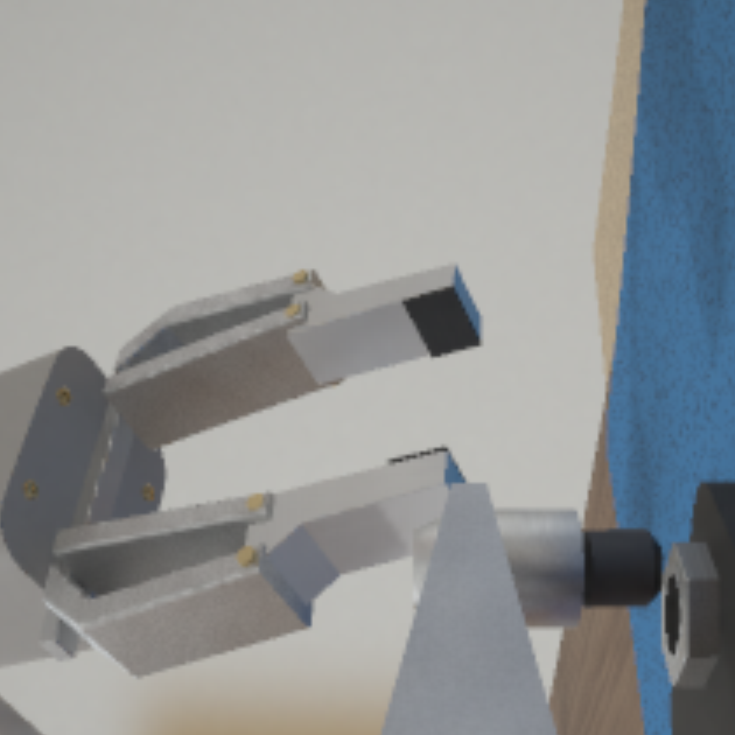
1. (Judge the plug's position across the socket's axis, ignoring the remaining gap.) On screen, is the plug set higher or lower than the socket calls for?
higher
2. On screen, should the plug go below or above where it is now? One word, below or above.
below
